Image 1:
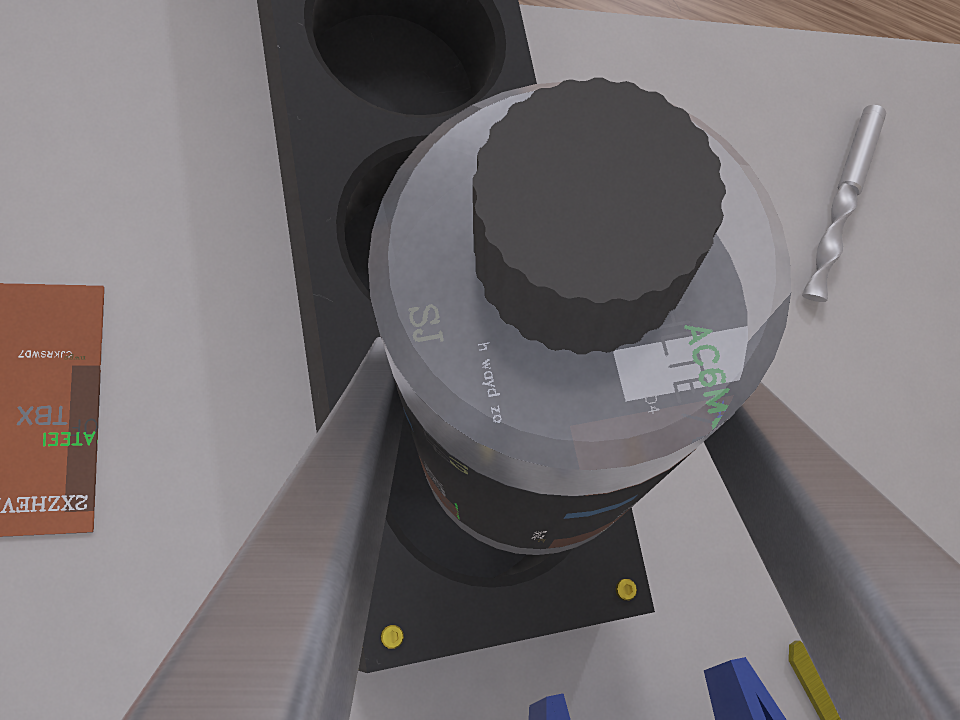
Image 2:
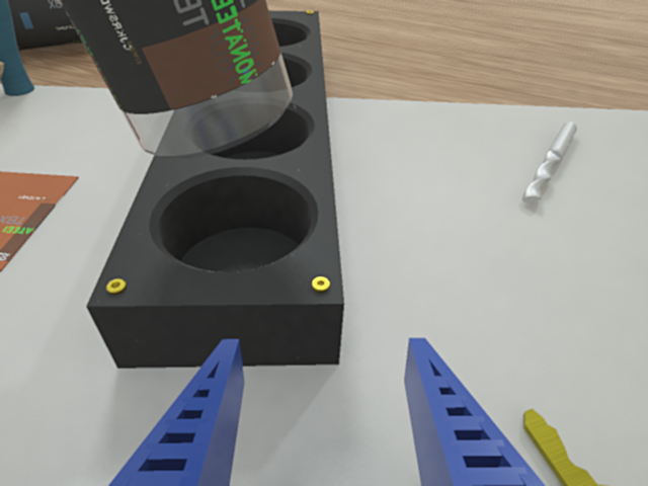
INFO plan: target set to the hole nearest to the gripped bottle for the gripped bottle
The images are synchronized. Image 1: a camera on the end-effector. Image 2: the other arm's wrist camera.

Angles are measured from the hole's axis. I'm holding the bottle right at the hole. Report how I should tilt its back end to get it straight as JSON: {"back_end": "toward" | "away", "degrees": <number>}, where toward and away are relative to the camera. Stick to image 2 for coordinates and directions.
{"back_end": "toward", "degrees": 7}
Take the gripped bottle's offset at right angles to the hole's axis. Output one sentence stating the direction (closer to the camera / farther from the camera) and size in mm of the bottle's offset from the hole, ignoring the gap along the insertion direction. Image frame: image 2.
The bottle is 0.7 mm closer to the camera.
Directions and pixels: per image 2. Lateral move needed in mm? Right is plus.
1.0 mm
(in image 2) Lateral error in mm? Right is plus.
-1.0 mm
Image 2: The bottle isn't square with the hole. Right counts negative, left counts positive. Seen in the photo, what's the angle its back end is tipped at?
14°
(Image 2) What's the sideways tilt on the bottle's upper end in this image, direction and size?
Left, 14°
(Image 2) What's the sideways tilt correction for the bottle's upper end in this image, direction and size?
Right, 14°
